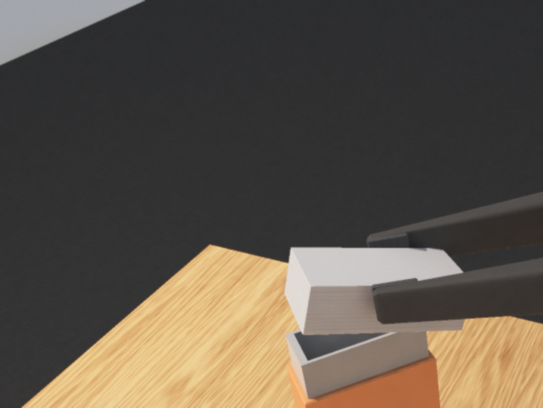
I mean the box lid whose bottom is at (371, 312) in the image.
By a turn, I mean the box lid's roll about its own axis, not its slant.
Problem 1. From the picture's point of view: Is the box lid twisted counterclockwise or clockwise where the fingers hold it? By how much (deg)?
counterclockwise, 17.1°
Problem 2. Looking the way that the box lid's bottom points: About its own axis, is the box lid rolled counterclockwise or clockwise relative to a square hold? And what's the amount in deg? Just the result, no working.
counterclockwise, 17.1°
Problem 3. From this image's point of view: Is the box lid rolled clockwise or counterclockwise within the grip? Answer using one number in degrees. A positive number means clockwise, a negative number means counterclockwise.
-17.1
